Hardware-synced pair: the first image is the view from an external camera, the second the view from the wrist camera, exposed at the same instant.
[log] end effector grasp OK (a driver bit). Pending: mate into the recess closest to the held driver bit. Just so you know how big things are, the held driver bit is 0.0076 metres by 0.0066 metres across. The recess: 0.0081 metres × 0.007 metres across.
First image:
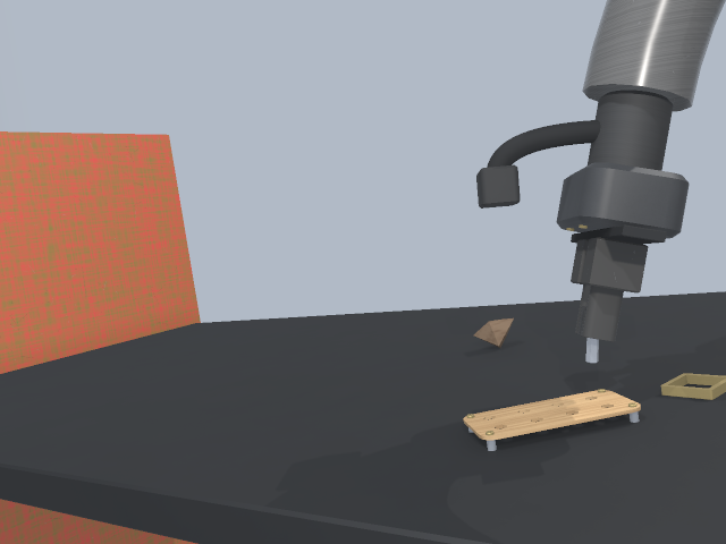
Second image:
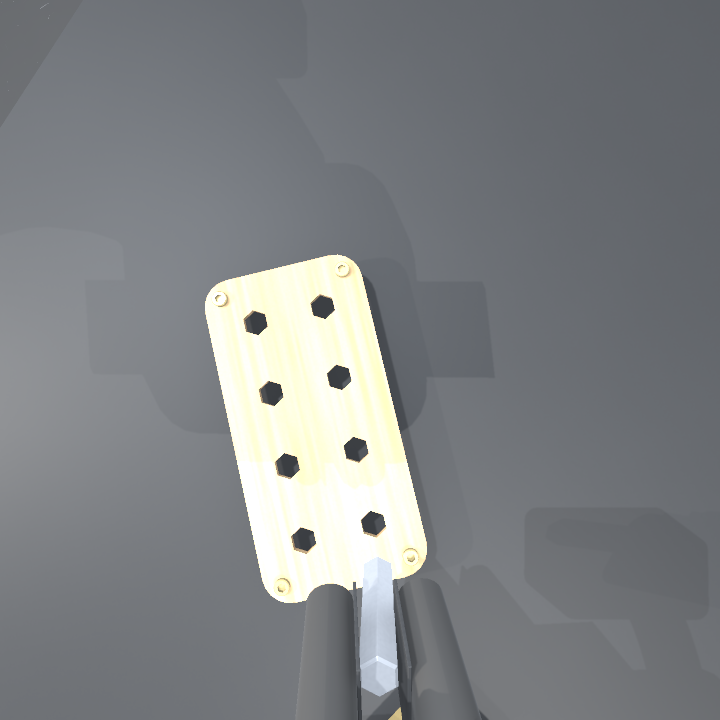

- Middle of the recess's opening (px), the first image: (591,398)
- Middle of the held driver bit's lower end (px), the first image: (591,362)
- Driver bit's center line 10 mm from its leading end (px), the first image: (592,346)
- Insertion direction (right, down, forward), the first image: [0.15, 0.99, 0.06]
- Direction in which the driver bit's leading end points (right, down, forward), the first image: [-0.01, 1.00, 0.09]
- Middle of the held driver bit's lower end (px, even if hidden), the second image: (378,569)
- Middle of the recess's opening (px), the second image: (373,524)
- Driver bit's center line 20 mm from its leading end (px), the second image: (378,632)
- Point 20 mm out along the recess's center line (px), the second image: (373,550)
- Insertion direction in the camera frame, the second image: [0.03, 0.07, 1.00]
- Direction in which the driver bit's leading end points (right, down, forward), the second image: [0.04, -0.10, 0.99]
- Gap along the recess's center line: 22.6 mm
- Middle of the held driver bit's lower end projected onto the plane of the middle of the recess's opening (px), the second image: (376,536)
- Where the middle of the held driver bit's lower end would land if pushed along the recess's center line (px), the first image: (596,396)
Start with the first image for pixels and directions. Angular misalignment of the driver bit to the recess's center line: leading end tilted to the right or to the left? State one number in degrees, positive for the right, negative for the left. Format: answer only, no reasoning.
-10
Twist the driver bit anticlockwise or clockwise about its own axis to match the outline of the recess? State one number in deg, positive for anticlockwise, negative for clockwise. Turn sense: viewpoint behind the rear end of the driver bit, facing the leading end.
+11
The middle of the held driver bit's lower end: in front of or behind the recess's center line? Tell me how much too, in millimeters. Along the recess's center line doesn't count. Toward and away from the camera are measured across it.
1.6 mm behind
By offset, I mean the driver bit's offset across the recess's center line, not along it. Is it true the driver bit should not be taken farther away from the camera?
Yes
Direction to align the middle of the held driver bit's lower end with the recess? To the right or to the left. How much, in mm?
3.3 mm left
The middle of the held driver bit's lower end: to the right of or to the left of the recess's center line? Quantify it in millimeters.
3.3 mm right
